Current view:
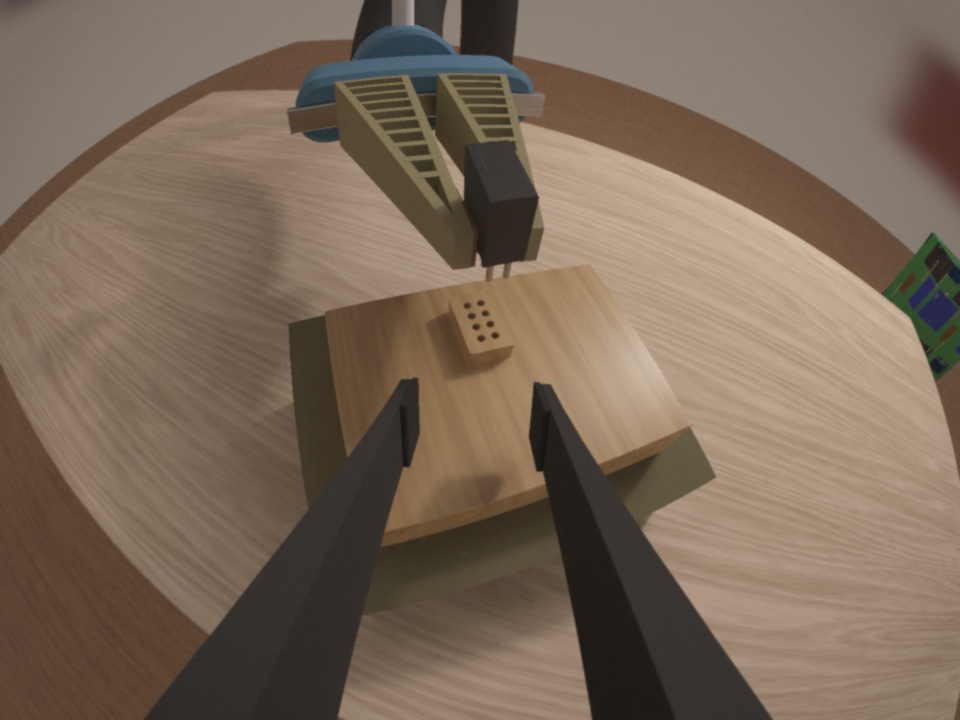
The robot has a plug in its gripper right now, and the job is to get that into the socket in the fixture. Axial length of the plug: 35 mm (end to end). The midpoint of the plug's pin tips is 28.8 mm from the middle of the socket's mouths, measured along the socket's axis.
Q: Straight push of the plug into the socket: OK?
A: No. Swing the plug's top 12.8° farther from the camera, pivoting on its tip. Roll it 2.8° counterclockwise, as seen from its top. Then push it straight in.

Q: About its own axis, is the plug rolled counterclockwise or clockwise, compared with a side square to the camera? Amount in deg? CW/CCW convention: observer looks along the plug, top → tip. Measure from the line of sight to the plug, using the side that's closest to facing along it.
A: Counterclockwise, 21.2°

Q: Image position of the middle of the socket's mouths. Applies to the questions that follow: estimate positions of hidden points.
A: (480, 319)

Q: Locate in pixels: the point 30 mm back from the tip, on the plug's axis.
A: (498, 182)

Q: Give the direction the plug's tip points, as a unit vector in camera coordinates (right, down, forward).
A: [-0.05, 0.37, 0.93]

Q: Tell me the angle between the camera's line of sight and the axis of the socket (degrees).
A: 40.5°

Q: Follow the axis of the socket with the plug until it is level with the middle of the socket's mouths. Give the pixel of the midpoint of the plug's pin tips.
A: (480, 319)
